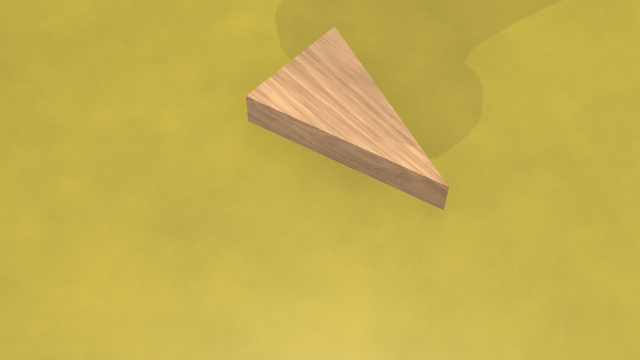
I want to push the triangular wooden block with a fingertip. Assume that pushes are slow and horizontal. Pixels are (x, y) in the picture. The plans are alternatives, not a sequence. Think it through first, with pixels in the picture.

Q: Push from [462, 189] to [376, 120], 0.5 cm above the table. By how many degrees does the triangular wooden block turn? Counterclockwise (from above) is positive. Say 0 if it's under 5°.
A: Center of mass: [340, 113]
Looking along the push, its line passes 1.3 cm right of the center of mass.
The fingertip meets that side 73° from head-on, so it slides along it, and the force ends up left of the center of mass.
That turns it clockwise.
Answer: -11

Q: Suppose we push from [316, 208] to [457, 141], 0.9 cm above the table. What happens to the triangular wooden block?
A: Center of mass: [340, 113]
Looking along the push, its line passes 4.2 cm right of the center of mass.
Pushing on the right turns it counterclockwise.
Answer: It slides, and turns counterclockwise by about 40° (seen from above).
